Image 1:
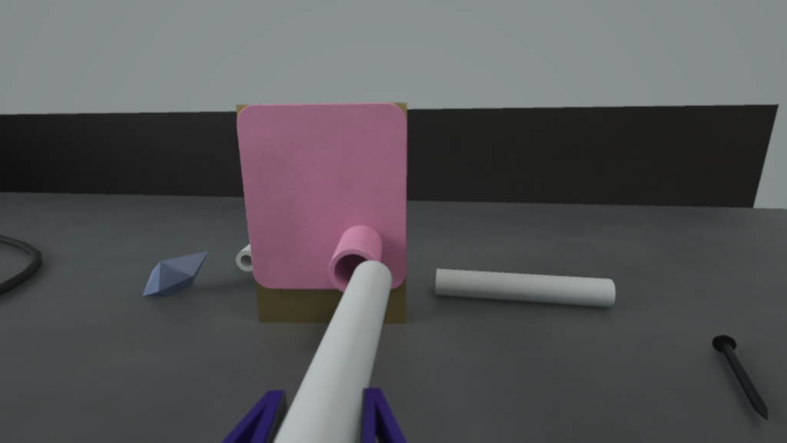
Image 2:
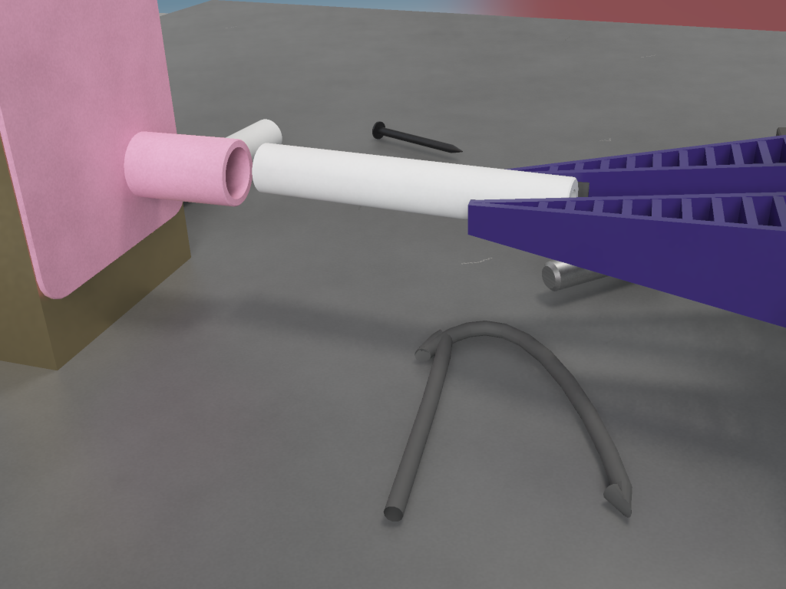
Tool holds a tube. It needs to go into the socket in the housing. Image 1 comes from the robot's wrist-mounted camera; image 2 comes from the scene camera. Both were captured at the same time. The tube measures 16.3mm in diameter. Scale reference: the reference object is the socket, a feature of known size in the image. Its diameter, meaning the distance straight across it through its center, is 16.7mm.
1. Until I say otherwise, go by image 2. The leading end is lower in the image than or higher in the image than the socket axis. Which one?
higher
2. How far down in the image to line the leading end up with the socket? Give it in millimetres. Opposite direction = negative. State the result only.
2.5
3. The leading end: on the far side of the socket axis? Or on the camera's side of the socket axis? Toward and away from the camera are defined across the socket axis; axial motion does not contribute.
far side
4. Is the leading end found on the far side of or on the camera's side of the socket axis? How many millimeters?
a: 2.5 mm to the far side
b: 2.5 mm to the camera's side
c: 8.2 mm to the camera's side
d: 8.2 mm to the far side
d
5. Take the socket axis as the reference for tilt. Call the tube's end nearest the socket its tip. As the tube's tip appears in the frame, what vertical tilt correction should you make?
Tip tilted down
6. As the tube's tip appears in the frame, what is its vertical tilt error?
Tip tilted up
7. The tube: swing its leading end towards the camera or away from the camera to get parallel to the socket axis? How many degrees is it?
towards, 3.7 deg
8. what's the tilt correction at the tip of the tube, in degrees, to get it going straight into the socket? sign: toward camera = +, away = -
+3.7°
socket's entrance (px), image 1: [353, 272]
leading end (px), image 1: [372, 279]
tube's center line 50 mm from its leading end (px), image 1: [349, 346]
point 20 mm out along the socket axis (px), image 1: [347, 292]
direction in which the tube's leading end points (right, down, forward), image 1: [0.11, -0.28, 0.95]
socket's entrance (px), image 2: [237, 173]
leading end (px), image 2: [264, 167]
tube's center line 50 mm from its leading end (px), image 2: [406, 185]
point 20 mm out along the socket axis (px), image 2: [295, 178]
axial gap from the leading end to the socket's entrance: 5.4 mm
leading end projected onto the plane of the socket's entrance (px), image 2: [250, 166]
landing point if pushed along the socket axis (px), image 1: [373, 273]
